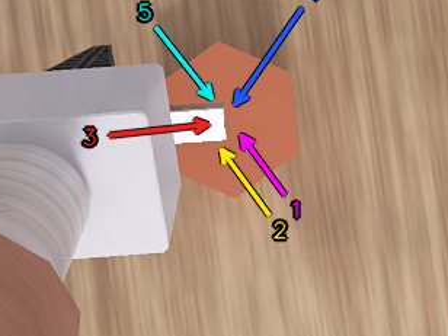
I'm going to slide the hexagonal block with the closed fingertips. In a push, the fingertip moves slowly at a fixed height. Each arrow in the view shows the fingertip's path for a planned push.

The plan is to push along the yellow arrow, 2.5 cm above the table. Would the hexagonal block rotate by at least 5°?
Yes.

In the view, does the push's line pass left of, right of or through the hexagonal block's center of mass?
Left of it

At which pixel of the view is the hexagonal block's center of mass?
(229, 120)

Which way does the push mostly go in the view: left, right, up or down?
up

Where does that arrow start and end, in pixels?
From (268, 214) to (221, 150)
